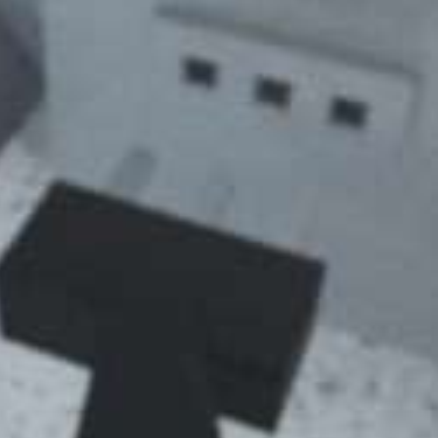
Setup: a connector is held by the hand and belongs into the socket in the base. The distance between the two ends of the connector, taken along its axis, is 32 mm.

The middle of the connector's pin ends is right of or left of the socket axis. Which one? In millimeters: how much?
Left, 0.6 mm
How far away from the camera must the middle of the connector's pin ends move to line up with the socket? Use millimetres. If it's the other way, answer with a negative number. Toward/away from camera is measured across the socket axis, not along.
0.2
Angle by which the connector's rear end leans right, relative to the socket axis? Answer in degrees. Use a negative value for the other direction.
0
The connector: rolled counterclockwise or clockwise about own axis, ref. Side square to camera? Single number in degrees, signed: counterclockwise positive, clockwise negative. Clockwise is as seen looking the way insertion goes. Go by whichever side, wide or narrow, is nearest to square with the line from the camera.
16
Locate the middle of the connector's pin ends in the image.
[222, 180]
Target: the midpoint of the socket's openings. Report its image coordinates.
[272, 94]
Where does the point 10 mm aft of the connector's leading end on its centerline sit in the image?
[197, 228]
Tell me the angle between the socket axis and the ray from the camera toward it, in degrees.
41°
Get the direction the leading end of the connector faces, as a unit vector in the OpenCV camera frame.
[0.37, -0.61, 0.70]
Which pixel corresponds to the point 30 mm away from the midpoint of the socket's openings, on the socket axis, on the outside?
[204, 224]
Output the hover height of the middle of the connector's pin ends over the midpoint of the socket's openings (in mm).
21.3 mm
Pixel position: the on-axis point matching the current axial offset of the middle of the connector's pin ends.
[225, 183]
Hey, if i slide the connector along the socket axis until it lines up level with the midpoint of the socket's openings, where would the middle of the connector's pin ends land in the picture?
[269, 92]
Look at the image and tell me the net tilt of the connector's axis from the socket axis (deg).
0°
